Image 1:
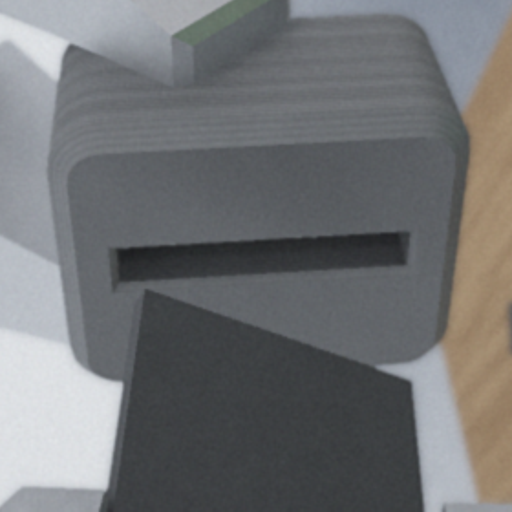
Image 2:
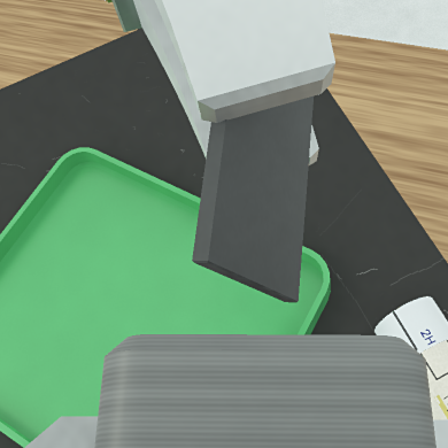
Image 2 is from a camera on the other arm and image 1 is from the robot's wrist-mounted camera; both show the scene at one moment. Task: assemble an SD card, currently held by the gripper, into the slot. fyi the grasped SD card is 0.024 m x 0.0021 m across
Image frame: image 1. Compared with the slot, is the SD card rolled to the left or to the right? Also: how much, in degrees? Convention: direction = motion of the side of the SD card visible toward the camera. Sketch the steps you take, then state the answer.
Across its leading end, its midline runs from (139, 294) to (405, 385)
Matched to the slot, that would run from (128, 336) to (427, 345)
So it's rolled about 27° to the right
So: Right, 27°
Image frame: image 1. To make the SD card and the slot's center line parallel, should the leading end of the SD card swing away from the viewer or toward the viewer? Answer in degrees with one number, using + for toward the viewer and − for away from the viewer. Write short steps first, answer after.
If it were straight, the SD card would be seen about 48° from end-on
It's seen about 54° from end-on
Its rear end leans 54 - 48 = 6° away from the viewer, so its leading end points toward the viewer
So: -6
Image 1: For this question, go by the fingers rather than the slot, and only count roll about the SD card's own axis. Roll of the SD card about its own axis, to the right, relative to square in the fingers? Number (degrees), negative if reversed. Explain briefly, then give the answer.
Across its leading end, its midline runs from (139, 294) to (405, 385)
Square in the fingers, that would run from (128, 336) to (427, 345)
So it's rolled about 27° to the right
So: 27
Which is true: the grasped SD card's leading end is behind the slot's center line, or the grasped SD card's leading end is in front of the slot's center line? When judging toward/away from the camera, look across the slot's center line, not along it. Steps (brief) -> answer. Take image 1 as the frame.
Image 1: leading end at (277, 340), slot at (265, 261)
Image 2: leading end at (250, 284), slot at (257, 367)
Let g be the gap along the axis, d the offset away from image 1's camera, and s the offset to the right in image 1
s ≈ 0.1 mm
In image 1 it looks 6.3 mm out along the axis: 0.7 g + 0.71 d = 6.3
In image 2 it looks 9.6 mm out along the axis: 0.98 g - 0.02 d - 0.18 s = 9.6
Solving: g = 9.8 mm, d = -0.8 mm
So: In front
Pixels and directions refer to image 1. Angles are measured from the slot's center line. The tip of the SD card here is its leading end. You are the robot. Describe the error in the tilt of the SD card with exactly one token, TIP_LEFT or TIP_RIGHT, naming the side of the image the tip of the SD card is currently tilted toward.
TIP_RIGHT
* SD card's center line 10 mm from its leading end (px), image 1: (274, 457)
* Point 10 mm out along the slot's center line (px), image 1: (276, 350)
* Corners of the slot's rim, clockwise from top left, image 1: (115, 253), (412, 235), (408, 270), (119, 287)
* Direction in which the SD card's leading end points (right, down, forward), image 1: [0.05, -0.60, 0.80]
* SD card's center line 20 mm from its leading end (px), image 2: (266, 136)
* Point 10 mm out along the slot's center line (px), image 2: (257, 282)
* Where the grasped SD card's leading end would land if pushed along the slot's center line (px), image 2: (250, 367)
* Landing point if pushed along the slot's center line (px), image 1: (265, 255)
